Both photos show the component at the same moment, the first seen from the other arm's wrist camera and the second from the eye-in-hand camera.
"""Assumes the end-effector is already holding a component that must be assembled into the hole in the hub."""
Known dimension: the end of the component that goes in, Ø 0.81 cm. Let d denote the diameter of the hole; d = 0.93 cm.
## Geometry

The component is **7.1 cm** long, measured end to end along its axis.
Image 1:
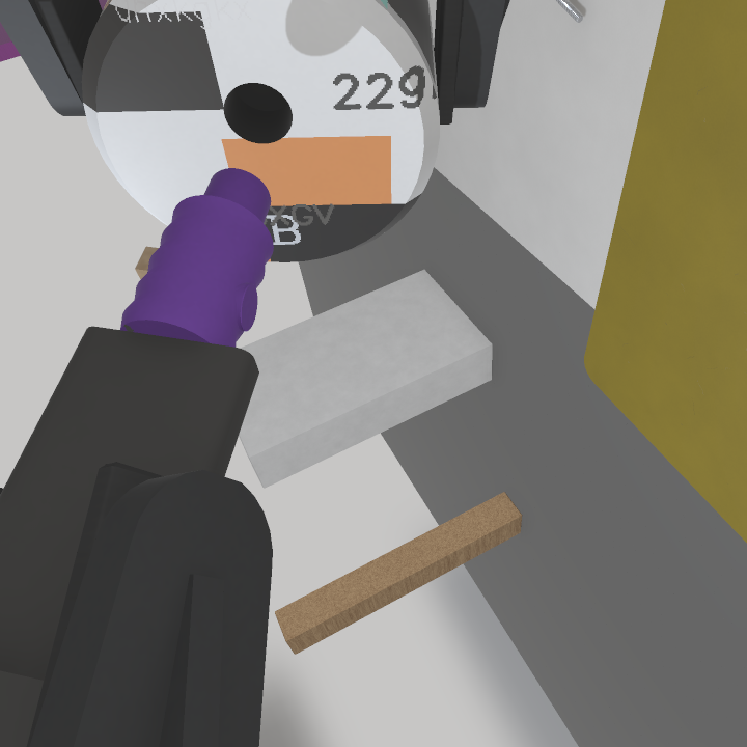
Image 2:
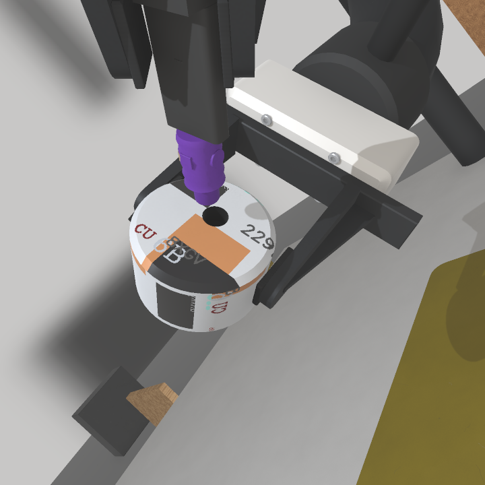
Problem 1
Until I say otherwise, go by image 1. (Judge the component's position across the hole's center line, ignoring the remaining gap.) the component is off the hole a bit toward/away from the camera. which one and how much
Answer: away, 4 mm
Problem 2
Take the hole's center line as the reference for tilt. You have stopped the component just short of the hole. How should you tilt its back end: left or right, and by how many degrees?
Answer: Right, 9°
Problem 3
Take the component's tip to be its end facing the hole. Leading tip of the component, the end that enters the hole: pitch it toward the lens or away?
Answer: Away
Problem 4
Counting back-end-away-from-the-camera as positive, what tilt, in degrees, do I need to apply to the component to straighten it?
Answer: -6 degrees
